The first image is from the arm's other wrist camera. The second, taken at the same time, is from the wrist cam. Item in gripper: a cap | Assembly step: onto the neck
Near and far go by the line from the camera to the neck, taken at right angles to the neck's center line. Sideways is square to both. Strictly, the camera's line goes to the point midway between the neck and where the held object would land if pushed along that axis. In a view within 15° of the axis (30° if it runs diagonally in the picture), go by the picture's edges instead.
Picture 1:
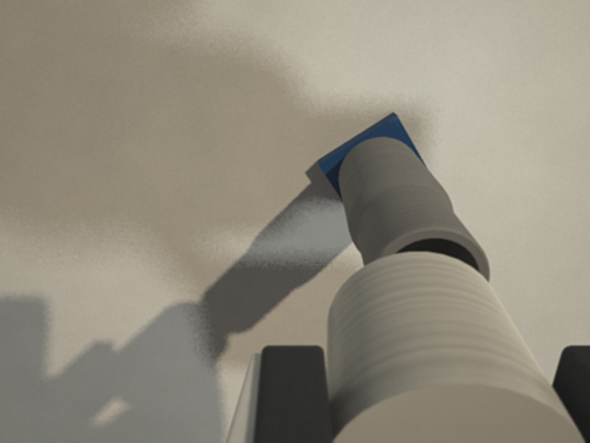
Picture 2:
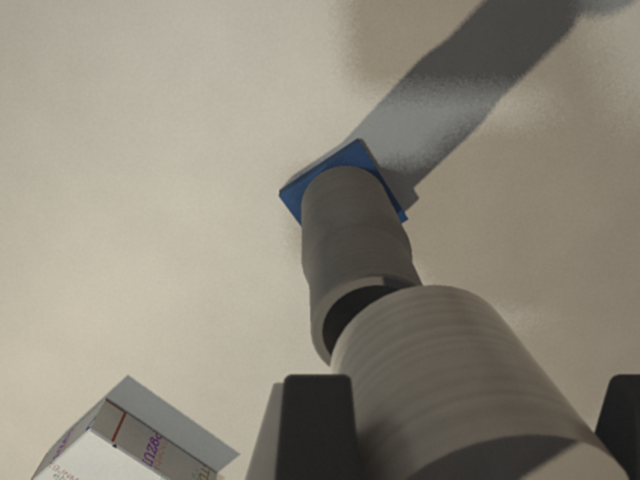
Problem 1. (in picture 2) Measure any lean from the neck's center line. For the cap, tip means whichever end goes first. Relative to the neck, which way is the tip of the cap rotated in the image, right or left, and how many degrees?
Left, 3 degrees

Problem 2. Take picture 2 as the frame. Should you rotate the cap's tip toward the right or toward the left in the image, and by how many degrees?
Toward the right, 3°
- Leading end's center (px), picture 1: x=412, y=326
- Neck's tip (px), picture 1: x=429, y=282
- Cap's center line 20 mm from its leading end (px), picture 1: x=438, y=431
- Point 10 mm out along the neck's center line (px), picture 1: x=445, y=315
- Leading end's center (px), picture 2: x=420, y=364
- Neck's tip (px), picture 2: x=373, y=330
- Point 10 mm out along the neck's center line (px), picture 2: x=383, y=369
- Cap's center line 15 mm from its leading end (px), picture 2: x=456, y=444
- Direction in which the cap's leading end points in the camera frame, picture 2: [-0.09, -0.40, 0.91]
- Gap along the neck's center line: 11.0 mm
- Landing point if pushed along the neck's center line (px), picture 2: x=405, y=322
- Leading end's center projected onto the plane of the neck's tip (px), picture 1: x=399, y=289
